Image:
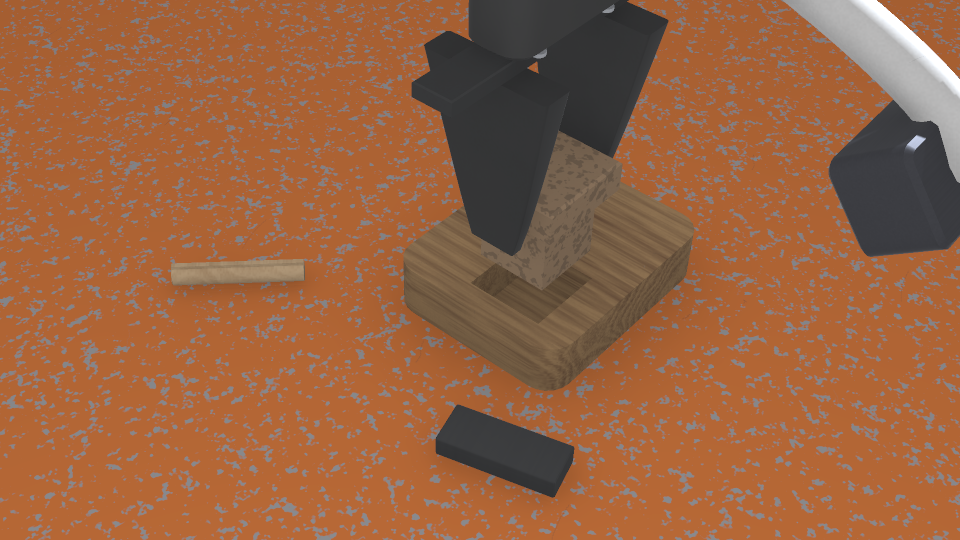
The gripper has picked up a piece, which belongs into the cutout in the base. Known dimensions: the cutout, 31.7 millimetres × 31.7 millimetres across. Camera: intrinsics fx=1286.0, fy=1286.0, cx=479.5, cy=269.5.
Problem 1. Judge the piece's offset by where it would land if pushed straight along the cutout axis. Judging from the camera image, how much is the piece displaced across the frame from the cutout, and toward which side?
1 mm toward the right

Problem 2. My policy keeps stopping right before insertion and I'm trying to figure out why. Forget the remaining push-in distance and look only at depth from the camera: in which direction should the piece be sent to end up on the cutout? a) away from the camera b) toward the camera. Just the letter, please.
a

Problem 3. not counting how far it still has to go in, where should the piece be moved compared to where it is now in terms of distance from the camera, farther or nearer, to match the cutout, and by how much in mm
farther, 2 mm

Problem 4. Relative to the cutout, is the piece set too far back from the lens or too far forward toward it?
Too far forward toward the lens, 2 mm.
